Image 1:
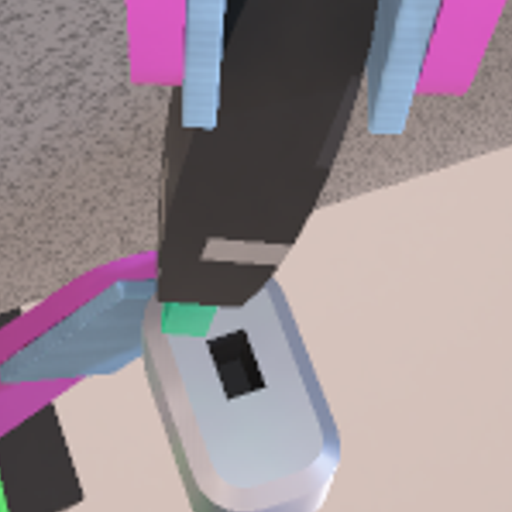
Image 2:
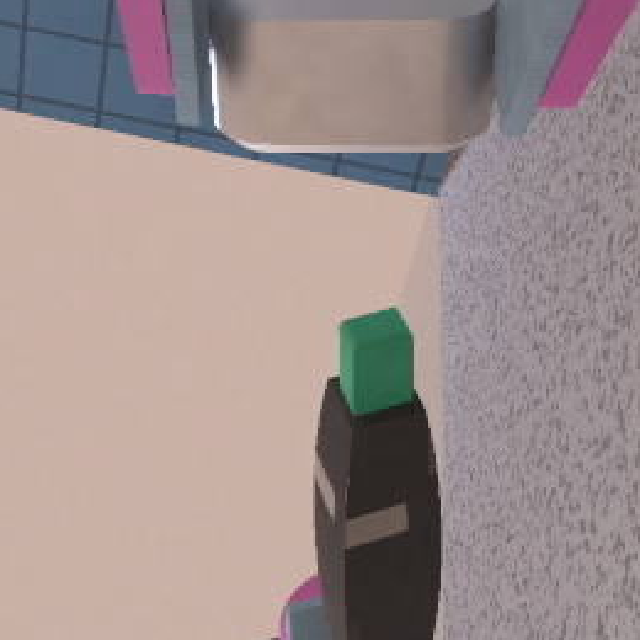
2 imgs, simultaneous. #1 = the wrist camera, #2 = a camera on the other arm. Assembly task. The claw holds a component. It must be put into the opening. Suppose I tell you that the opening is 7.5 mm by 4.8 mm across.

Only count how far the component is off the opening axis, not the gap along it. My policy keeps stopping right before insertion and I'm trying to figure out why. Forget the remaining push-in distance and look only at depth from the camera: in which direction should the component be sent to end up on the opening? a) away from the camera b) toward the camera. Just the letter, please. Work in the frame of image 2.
a
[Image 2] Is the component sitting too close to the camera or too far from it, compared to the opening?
Too close
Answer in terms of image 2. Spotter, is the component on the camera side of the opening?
Yes
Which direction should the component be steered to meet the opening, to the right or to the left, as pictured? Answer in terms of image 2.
It should be steered to the left.
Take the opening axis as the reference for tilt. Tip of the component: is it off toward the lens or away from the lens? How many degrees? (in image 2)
Toward the lens, 7°
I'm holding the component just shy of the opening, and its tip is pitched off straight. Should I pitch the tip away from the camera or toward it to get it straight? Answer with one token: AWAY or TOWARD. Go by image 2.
AWAY
